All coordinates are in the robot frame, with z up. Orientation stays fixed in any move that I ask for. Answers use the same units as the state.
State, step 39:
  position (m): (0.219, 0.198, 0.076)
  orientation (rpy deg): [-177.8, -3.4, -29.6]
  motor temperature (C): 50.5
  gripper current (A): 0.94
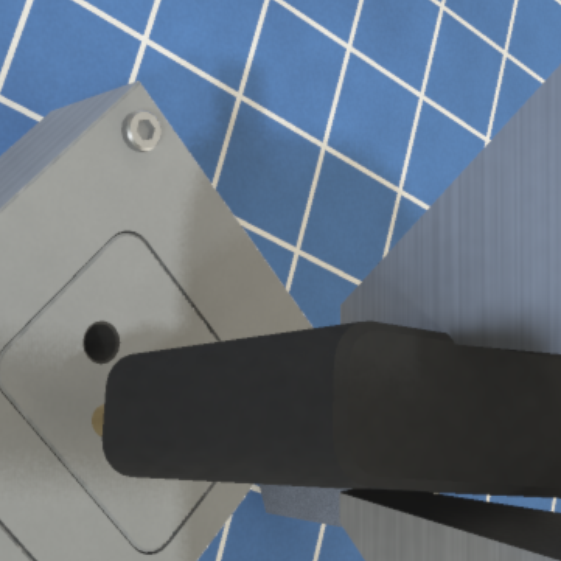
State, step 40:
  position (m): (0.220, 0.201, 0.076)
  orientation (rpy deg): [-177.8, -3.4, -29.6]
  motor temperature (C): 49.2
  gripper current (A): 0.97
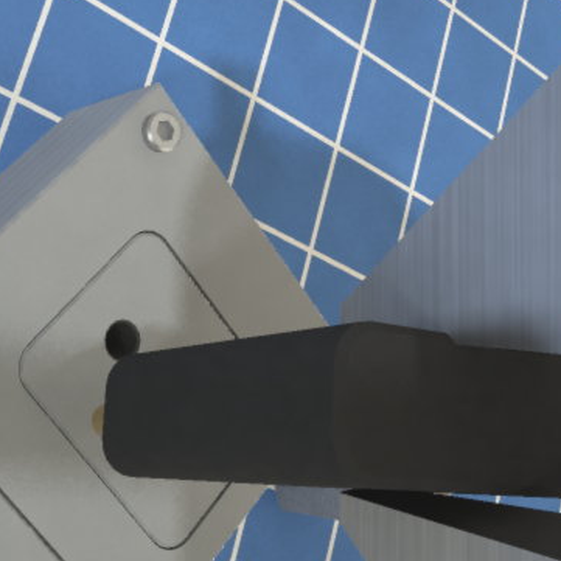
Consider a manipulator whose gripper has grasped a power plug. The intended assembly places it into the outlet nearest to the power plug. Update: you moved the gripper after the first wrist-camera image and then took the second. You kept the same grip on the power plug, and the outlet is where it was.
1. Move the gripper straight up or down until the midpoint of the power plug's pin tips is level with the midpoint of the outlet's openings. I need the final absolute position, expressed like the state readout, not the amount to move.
(0.220, 0.201, 0.066)
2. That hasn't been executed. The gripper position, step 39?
(0.219, 0.198, 0.076)
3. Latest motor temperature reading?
49.2 C
